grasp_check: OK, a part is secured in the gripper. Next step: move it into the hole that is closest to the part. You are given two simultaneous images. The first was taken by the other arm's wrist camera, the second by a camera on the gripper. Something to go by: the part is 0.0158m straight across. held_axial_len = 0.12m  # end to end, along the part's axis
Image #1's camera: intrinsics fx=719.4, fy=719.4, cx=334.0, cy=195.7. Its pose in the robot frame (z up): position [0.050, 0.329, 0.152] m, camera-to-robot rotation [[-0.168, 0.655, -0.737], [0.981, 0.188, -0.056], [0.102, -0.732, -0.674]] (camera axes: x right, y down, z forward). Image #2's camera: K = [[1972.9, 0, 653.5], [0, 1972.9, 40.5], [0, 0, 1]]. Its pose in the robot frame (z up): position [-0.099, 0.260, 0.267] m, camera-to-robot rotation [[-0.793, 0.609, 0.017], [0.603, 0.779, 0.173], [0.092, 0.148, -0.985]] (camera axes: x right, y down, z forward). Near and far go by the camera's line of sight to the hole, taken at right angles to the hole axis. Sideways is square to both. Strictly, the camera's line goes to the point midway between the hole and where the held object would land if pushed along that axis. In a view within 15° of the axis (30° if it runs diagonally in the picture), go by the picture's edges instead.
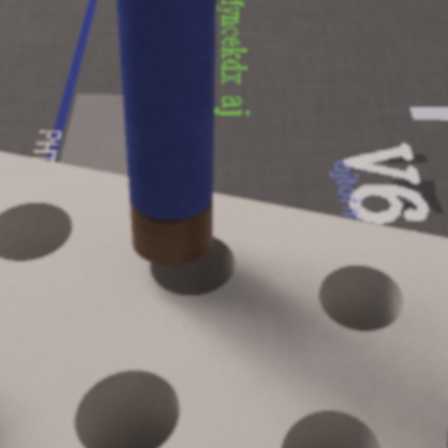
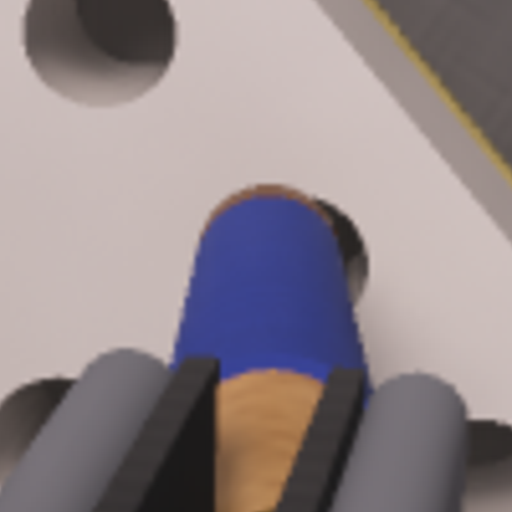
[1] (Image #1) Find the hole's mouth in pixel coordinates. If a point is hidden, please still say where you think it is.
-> (193, 263)
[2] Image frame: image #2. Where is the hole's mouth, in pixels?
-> (294, 266)
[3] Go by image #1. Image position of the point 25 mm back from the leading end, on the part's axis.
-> (170, 136)
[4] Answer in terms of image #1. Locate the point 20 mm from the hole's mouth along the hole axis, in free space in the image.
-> (189, 191)
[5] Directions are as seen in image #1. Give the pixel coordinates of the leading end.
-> (172, 244)
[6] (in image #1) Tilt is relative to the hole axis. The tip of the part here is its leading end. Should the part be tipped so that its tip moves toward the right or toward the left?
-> Its tip should move toward the right.
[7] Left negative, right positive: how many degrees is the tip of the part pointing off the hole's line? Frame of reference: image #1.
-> -2°
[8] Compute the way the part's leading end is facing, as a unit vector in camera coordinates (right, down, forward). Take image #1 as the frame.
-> [-0.11, 0.82, 0.56]
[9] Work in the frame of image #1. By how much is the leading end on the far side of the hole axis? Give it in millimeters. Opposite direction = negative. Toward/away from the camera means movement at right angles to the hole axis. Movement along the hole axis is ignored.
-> 1
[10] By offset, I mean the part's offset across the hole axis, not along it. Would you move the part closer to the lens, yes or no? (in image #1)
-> Yes
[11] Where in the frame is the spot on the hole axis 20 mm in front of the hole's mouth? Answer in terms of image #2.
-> (278, 315)
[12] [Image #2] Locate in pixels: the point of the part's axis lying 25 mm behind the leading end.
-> (268, 288)
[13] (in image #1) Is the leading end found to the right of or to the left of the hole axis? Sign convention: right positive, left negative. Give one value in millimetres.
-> -4
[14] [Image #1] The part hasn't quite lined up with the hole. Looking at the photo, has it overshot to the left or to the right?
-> It has overshot to the left.
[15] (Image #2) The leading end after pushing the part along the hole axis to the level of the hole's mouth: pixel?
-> (272, 241)
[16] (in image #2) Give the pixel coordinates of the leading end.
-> (268, 251)
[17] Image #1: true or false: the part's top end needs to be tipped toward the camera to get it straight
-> true
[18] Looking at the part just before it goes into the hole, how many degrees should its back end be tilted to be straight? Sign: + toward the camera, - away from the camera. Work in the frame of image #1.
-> +8°
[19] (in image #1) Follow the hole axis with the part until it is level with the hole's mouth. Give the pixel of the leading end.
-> (174, 259)
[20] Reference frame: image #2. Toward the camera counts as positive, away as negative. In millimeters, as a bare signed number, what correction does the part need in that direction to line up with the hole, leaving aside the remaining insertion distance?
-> -2
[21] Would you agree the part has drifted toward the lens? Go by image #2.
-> Yes
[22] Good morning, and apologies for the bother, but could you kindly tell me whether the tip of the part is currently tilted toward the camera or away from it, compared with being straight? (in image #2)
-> Away
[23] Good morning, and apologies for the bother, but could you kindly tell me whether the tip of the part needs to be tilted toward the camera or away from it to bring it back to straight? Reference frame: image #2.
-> Toward
